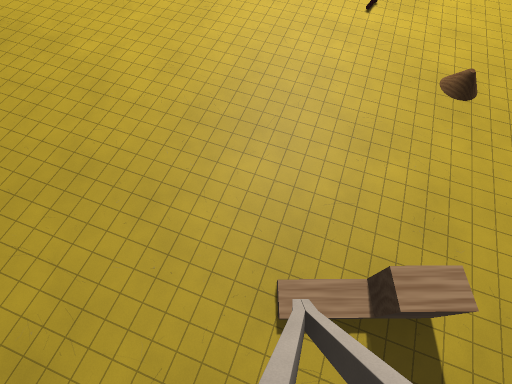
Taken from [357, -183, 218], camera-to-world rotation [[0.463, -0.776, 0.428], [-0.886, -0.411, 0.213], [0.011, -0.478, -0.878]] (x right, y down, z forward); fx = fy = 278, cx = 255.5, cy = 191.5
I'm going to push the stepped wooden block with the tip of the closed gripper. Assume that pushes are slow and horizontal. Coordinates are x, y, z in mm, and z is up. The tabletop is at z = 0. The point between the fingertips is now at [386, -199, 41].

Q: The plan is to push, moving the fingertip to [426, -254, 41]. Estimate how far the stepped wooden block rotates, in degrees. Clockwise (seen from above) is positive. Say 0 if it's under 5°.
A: 0
